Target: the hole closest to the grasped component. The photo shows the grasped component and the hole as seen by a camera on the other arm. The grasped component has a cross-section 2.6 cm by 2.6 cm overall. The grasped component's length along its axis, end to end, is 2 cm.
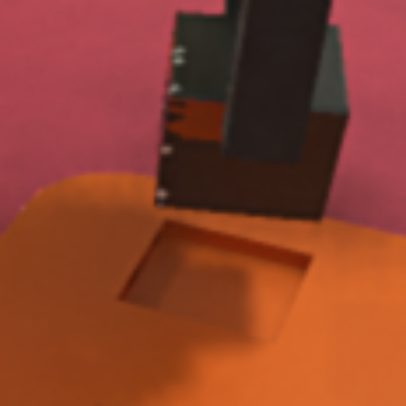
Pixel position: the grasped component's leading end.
(236, 170)

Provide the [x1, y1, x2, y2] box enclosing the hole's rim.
[115, 218, 314, 342]

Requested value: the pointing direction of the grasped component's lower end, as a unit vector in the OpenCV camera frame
[-0.01, 0.69, 0.72]

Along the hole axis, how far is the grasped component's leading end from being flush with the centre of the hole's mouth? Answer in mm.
21.0 mm

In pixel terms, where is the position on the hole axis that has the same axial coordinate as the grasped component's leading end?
(236, 171)

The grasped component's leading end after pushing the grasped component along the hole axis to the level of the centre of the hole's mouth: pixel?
(217, 276)

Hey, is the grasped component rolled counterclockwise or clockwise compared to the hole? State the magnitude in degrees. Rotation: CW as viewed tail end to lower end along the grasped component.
Counterclockwise, 16 degrees

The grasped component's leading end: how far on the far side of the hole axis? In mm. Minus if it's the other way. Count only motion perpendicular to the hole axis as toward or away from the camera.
0.1

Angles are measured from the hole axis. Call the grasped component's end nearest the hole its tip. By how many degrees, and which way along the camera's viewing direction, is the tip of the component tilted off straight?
3° away from the camera

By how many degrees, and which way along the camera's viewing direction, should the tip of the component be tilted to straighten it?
3° toward the camera

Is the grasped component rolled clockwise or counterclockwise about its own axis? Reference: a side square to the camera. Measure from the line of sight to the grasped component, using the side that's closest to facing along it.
Counterclockwise

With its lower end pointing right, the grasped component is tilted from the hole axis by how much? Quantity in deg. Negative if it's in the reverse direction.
-1
